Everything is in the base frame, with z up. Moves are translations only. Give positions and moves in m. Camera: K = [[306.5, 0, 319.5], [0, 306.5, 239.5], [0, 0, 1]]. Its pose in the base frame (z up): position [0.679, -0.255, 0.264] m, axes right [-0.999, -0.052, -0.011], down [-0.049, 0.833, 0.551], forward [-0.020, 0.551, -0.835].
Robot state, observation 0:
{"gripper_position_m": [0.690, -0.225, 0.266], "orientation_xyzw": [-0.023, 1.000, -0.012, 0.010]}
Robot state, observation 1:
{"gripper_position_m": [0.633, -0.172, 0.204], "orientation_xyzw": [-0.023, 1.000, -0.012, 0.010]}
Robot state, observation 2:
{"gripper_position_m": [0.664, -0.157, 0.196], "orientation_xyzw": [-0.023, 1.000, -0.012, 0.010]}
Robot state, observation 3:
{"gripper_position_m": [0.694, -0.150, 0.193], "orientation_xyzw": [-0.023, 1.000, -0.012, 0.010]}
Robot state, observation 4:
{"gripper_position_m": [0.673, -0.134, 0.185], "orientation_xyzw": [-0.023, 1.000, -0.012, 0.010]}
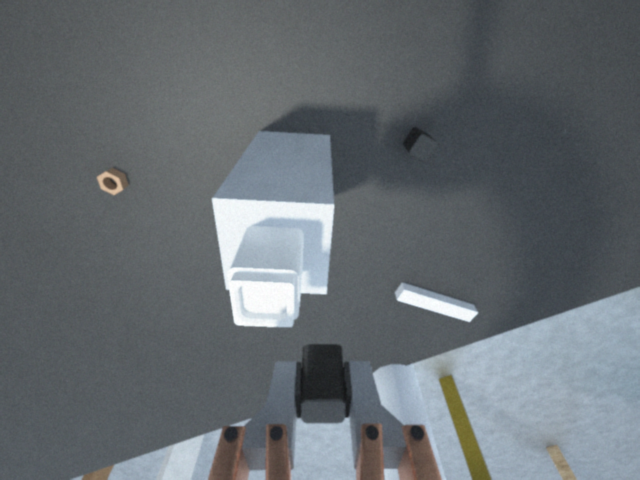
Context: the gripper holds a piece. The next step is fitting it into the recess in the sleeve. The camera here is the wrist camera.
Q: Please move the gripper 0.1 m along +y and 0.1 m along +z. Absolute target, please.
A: [0.673, -0.034, 0.285]
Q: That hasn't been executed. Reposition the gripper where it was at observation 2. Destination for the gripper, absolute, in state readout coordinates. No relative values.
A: [0.664, -0.157, 0.196]
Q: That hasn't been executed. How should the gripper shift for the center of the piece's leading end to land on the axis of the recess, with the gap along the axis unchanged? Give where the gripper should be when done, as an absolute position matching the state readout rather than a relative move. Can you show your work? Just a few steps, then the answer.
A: Now at [0.673, -0.134, 0.185]
Move by [0.027, -0.024, 0.000]
x: 0.673 + 0.027 = 0.700
y: -0.134 - 0.024 = -0.158
z: 0.185 + 0.000 = 0.185
Answer: [0.700, -0.158, 0.185]
